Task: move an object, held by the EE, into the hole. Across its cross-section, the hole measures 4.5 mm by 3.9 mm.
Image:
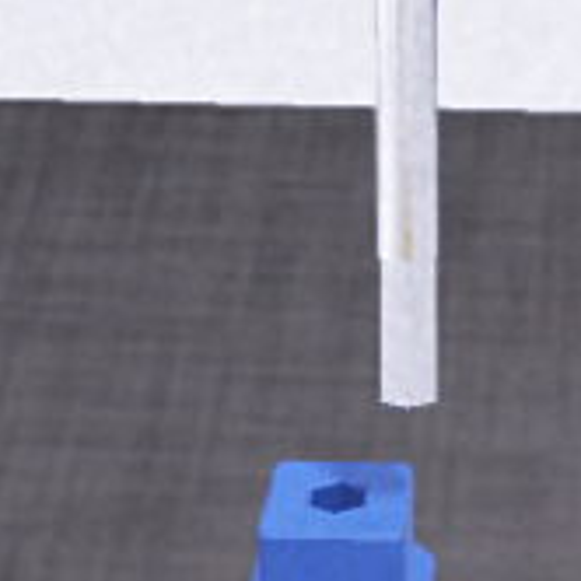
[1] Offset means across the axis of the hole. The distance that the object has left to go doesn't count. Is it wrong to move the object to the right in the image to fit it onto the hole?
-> Yes
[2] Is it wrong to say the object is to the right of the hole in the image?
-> No
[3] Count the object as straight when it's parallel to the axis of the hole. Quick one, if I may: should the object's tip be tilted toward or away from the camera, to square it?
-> Away
